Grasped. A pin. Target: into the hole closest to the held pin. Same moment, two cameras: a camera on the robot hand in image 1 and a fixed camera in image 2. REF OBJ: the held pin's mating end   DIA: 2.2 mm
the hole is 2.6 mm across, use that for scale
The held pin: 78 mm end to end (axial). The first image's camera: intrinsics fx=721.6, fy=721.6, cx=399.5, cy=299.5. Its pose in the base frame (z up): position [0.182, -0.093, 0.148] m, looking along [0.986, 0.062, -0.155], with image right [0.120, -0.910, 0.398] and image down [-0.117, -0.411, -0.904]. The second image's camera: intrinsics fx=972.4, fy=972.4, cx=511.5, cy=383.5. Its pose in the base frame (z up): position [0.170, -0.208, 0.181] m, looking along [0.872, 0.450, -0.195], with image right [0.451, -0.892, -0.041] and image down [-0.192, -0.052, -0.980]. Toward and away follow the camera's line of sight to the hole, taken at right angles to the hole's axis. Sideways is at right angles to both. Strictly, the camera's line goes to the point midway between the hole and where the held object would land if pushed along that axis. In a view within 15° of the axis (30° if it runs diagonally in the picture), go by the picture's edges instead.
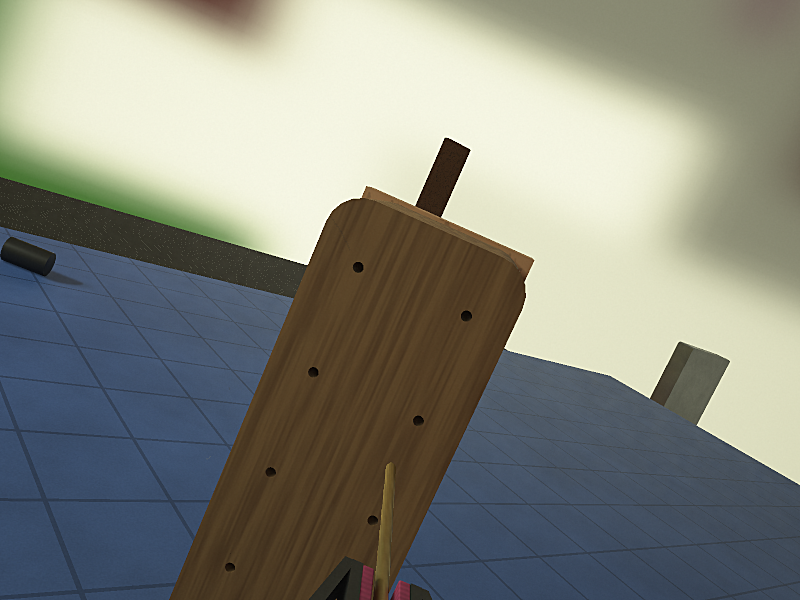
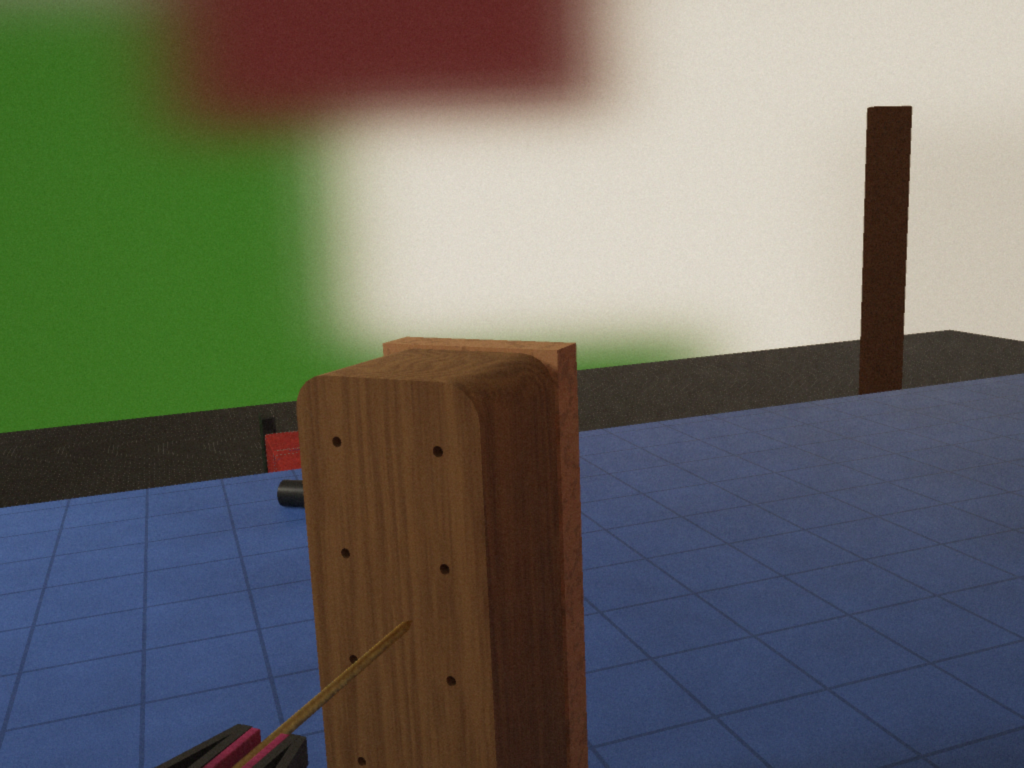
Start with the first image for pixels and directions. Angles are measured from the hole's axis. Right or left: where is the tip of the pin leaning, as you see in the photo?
left
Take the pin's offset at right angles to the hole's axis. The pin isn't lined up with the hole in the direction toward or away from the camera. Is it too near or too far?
Too far
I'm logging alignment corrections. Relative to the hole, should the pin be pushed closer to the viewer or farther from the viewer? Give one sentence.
It should be pushed closer to the viewer.
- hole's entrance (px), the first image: (418, 420)
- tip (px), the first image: (391, 462)
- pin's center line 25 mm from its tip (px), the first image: (387, 510)
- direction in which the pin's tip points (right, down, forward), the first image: [0.02, -0.13, 0.99]
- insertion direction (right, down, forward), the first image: [0.12, -0.12, 0.99]
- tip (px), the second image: (411, 620)
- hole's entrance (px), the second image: (444, 569)
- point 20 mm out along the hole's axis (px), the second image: (395, 603)
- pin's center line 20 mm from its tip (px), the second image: (366, 660)
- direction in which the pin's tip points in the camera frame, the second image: [0.36, -0.17, 0.92]
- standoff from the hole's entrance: 11.4 mm
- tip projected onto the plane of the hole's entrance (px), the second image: (439, 600)
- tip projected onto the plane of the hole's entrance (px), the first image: (397, 446)
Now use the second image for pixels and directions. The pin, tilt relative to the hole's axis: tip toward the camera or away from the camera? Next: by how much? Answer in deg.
away, 5.5 degrees
